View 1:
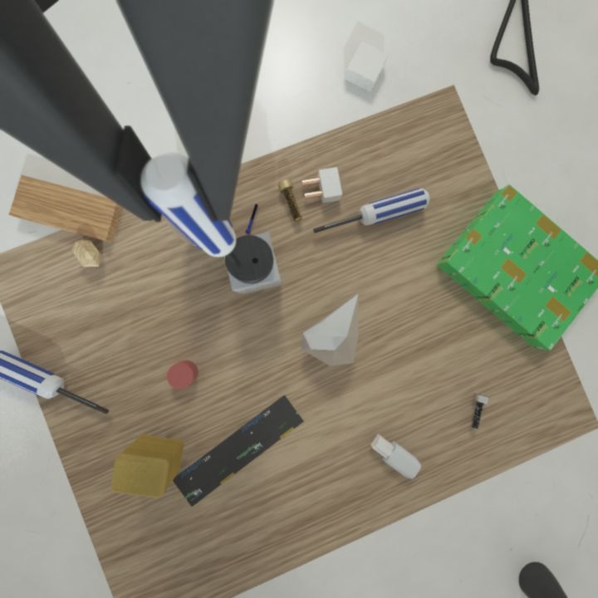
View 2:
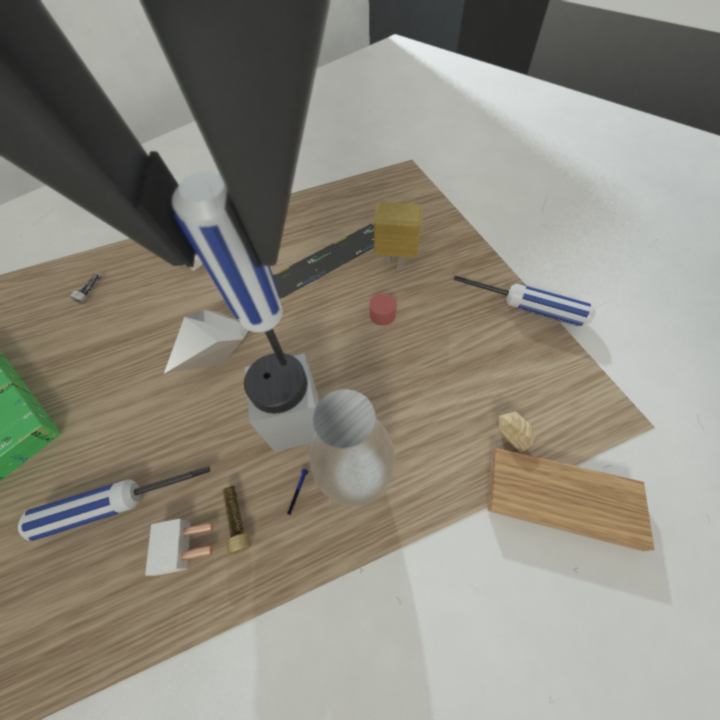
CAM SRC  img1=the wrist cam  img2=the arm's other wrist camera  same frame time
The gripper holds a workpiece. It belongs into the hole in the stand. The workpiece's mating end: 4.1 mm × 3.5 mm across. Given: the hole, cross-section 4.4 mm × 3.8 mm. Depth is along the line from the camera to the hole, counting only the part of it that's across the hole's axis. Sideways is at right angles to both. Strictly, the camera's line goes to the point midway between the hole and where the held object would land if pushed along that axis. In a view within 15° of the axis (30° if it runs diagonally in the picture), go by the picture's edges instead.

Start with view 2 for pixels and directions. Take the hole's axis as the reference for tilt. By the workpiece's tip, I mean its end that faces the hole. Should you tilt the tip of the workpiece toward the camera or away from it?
toward

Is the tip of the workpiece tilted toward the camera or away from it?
away

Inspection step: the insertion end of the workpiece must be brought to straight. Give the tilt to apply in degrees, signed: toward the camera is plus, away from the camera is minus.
6.4°

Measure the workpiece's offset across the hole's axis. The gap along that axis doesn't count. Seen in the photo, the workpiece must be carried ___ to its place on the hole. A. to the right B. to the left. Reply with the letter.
B

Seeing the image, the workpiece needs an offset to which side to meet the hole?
The left

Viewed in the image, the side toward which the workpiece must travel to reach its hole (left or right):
Left
